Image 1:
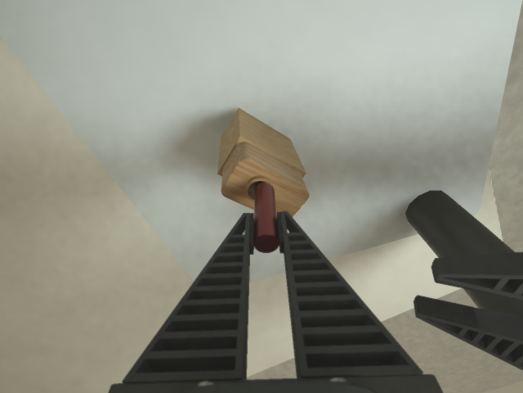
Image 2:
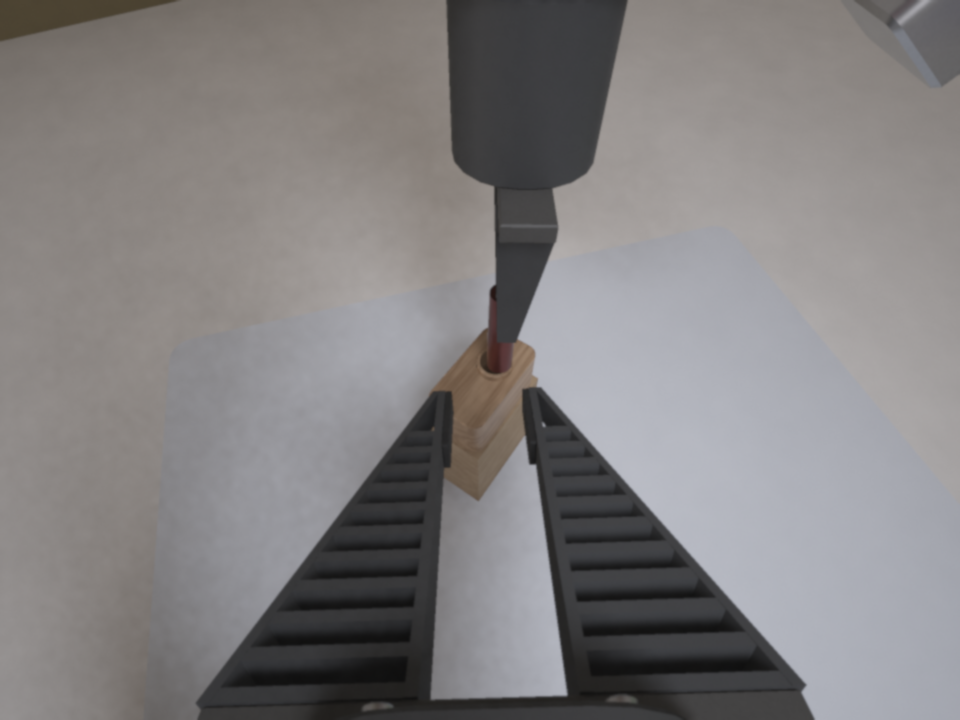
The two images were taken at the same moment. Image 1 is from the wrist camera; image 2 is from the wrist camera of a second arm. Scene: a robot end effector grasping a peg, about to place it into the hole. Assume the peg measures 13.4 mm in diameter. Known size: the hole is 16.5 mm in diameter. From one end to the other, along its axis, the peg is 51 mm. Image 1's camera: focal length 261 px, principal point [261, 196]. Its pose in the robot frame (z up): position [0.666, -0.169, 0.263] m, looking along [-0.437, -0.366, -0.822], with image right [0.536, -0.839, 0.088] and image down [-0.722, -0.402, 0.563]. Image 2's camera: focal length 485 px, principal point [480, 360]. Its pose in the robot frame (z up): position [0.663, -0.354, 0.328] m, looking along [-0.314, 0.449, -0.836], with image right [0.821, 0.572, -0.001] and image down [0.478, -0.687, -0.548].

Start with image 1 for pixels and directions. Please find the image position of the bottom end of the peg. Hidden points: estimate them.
[264, 190]

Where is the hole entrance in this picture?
[259, 191]

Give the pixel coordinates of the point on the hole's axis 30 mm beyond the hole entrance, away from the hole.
[263, 218]

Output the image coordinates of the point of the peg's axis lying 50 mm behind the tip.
[266, 242]

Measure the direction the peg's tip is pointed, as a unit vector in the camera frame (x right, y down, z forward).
[-0.01, -0.56, 0.83]

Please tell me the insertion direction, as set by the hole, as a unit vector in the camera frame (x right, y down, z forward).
[-0.09, -0.56, 0.82]

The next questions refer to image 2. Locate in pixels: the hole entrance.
[495, 361]

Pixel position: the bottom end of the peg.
[499, 362]

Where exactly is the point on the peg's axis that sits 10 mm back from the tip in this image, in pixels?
[500, 351]

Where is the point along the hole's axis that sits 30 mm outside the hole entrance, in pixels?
[496, 327]

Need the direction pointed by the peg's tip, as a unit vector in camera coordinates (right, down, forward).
[-0.01, 0.61, 0.79]

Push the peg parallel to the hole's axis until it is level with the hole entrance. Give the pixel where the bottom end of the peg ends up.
[499, 366]

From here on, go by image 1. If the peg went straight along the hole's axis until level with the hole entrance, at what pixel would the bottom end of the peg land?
[263, 188]

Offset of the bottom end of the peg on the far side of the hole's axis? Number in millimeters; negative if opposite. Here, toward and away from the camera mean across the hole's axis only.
-1.8

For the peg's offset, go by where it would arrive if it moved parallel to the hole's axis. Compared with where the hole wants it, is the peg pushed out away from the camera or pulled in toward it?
Pulled in

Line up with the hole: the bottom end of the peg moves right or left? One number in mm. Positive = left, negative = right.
3.4

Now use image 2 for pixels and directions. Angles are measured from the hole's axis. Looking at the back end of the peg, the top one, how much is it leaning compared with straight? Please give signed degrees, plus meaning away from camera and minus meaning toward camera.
+4°

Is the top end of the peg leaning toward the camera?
No
